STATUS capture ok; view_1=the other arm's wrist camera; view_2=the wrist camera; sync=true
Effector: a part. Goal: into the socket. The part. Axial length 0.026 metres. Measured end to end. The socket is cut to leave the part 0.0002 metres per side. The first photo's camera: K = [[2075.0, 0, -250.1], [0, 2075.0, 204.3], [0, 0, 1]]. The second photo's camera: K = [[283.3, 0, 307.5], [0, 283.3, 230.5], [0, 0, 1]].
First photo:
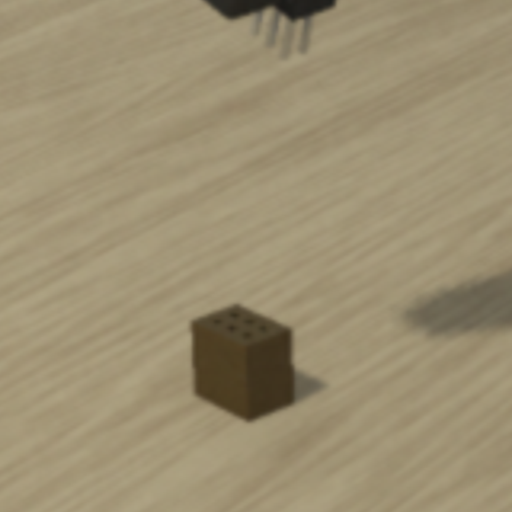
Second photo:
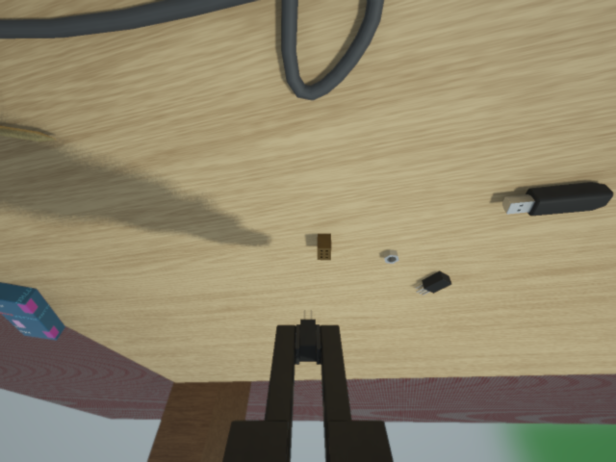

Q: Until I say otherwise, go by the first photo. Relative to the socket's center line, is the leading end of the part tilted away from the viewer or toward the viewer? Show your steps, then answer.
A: If it were straight, the part would be seen about 73° from end-on
It's seen about 56° from end-on
Its tail end leans 73 - 56 = 17° toward the viewer, so its leading end points away from the viewer
=> away

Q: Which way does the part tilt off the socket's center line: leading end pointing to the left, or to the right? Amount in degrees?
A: left, 11°

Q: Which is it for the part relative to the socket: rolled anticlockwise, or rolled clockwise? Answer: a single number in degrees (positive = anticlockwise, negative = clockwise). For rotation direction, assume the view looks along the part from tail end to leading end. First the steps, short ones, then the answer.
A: Across its leading end, its midline runs from (261, 29) to (295, 57)
Matched to the socket, that would run from (260, 29) to (295, 56)
So it's rolled about 1° clockwise
=> -1

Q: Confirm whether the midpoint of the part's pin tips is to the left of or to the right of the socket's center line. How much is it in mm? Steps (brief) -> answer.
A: Leading end at (278, 43), socket at (241, 324)
Gap along the axis ≈ 44.2 mm
Pushed straight in, it lands at (285, 309)
Its miss has a component of 44.6 px to the right
Scale that way ≈ 6.53 px/mm
Offset = 44.6 / 6.53 = 6.8 mm
=> right, 6.8 mm

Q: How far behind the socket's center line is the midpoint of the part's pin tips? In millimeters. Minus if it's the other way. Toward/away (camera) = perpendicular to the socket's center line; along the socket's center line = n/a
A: 5.5

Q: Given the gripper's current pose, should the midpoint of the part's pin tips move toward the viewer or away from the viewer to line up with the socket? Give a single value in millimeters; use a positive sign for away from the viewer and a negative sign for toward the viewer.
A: -5.5

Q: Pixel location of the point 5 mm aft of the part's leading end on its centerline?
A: (283, 15)

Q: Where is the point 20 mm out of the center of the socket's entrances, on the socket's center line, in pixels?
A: (236, 206)

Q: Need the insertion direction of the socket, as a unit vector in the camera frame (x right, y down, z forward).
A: [0.12, 0.93, 0.35]

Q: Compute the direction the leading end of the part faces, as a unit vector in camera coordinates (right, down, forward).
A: [-0.01, 0.76, 0.65]

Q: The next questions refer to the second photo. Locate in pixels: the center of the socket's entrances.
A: (324, 254)

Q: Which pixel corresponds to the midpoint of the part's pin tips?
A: (308, 315)

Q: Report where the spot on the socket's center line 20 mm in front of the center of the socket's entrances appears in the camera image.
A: (323, 279)

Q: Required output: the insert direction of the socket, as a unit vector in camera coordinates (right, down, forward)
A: [0.05, -0.73, 0.68]

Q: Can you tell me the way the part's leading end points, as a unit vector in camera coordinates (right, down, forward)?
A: [0.00, -0.45, 0.89]

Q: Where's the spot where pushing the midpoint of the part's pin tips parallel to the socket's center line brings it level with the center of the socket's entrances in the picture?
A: (311, 253)

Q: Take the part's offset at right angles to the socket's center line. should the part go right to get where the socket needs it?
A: yes

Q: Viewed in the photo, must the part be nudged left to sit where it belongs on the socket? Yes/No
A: No

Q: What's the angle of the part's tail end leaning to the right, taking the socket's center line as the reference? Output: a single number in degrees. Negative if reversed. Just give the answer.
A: 3

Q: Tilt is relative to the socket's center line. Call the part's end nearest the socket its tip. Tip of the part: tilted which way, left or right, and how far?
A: 3° to the left
